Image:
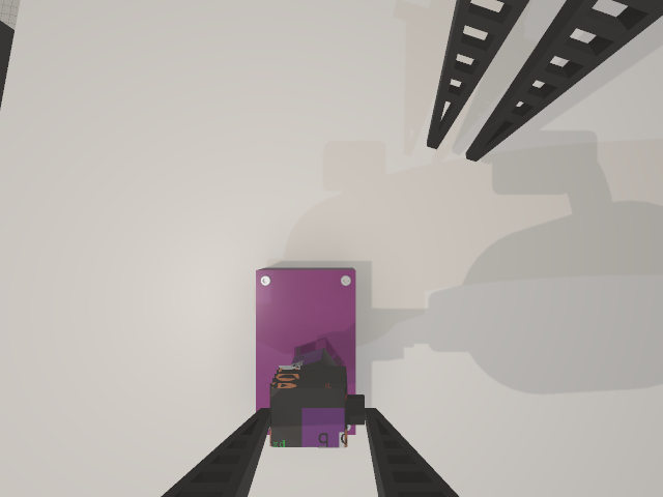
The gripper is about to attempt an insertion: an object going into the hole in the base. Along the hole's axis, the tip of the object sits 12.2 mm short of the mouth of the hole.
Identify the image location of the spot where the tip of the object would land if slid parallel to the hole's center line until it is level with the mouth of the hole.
(317, 363)
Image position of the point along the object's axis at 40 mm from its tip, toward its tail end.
(309, 410)
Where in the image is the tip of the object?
(316, 372)
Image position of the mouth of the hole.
(317, 363)
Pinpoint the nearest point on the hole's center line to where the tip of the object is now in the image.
(316, 372)
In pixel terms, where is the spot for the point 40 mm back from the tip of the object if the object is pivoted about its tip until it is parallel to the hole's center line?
(311, 410)
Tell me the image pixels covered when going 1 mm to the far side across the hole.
1.8
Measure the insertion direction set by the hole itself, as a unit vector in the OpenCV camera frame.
[0.00, 0.00, 1.00]
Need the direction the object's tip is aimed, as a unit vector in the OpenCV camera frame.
[0.02, 0.00, 1.00]
